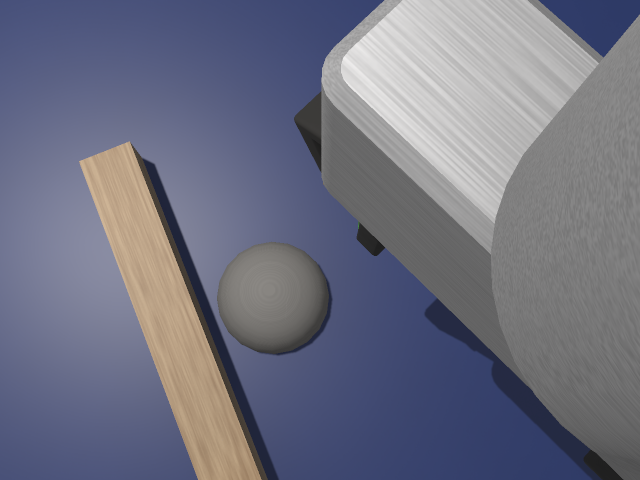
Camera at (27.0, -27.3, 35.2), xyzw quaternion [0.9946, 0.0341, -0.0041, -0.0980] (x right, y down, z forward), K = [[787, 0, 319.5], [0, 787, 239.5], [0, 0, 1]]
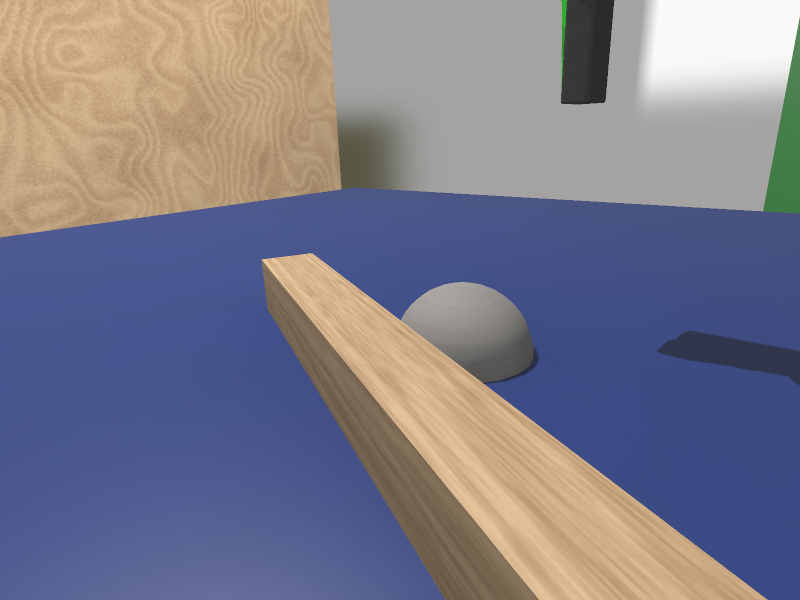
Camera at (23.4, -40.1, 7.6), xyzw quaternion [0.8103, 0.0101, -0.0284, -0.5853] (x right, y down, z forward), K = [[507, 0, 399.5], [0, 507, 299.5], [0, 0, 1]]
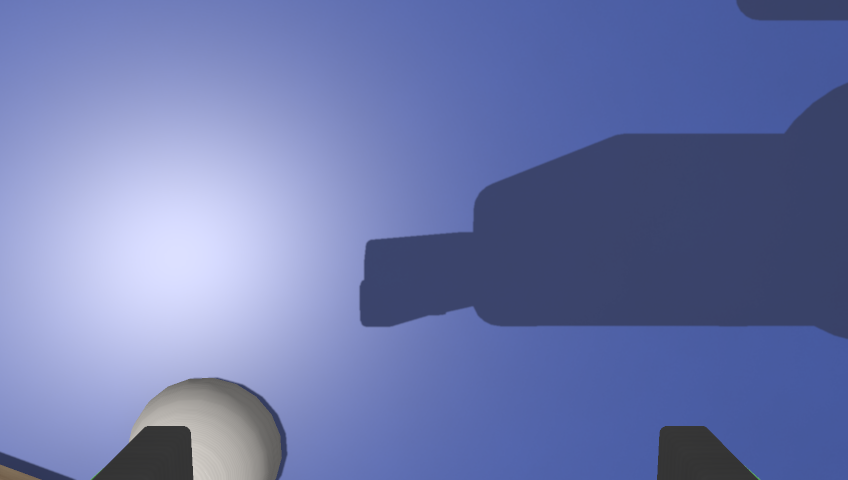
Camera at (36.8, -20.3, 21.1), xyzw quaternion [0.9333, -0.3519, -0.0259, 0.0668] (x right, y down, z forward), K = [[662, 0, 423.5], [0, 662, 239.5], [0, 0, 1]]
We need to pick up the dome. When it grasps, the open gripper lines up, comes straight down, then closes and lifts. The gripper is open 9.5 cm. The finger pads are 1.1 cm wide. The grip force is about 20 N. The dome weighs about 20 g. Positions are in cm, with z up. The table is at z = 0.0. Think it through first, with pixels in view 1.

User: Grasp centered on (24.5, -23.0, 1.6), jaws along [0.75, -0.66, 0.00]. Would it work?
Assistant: Open fingertips: (193, 214) and (347, 370)
Their height above the table: 1.6 cm
Way in: clear.
The fingers overlap it by 0.9 cm from their tips.
They meet a corner or a slope.
That's too steep for friction to hold.
Answer: No.
